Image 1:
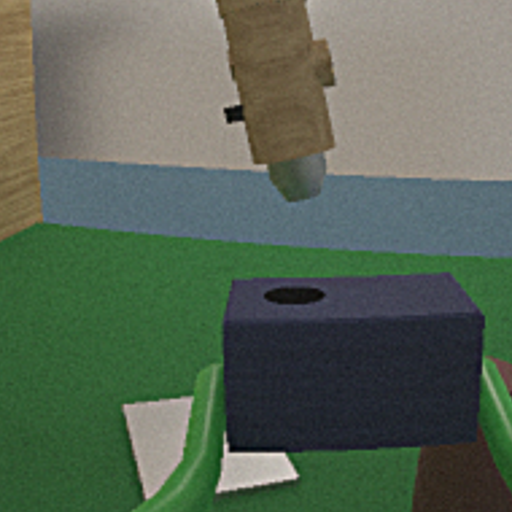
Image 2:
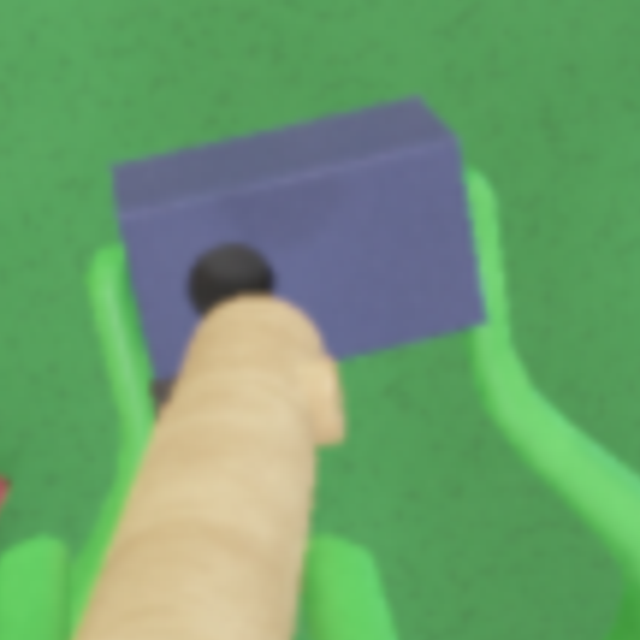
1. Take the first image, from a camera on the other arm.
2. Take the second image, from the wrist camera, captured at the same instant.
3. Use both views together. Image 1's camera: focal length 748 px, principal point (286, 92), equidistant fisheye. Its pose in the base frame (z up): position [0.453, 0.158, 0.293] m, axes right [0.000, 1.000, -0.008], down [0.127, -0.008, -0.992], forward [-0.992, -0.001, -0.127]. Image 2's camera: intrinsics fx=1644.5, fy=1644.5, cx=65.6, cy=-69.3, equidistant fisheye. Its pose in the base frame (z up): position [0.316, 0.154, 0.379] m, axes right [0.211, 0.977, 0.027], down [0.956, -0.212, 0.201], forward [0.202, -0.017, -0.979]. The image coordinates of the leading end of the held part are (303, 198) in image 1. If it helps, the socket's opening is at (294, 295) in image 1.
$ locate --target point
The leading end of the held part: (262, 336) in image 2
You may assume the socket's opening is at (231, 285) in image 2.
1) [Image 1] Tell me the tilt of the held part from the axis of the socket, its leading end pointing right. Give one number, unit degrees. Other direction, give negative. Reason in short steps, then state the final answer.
Leading end at (303, 198)
20 mm back along its center line: (267, 25)
If it were straight, that would be at (301, 20)
The difference has a component of 34.2 px left
At about 8.9 px/mm, that's 34.2 / 8.9 = 3.8 mm
Its rear end leans asin(3.8 / 20) = 11° that way, so its leading end points right
=> +11
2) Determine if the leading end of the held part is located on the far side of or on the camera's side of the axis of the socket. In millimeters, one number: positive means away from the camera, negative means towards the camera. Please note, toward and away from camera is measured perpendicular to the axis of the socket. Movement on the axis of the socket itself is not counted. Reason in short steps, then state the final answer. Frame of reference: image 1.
Image 1: leading end at (303, 198), socket at (294, 295)
Image 2: leading end at (262, 336), socket at (231, 285)
Let g be the gap along the axis, d the offset away from image 1's camera, and s the offset to the right in image 1
s ≈ 1.2 mm
In image 1 it looks 11.0 mm out along the axis: 0.95 g + 0.31 d = 11.0
In image 2 it looks 4.3 mm out along the axis: 0.34 g - 0.94 d + 0.09 s = 4.3
Solving: g = 11.7 mm, d = -0.2 mm
=> -0.2
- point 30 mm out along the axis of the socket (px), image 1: (290, 35)
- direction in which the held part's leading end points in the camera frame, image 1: [0.21, 0.98, -0.01]
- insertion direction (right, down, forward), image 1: [0.02, 1.00, 0.04]
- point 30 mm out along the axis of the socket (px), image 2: (276, 438)
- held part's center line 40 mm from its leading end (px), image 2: (195, 602)
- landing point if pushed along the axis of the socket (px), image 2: (245, 285)
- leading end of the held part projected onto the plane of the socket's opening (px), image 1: (304, 296)
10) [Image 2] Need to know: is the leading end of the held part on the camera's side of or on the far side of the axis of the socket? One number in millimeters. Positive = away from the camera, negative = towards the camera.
+0.4
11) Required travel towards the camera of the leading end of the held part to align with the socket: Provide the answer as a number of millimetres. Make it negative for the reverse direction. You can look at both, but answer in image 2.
+0.4
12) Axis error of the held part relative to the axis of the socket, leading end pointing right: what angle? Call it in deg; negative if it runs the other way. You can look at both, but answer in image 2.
+11
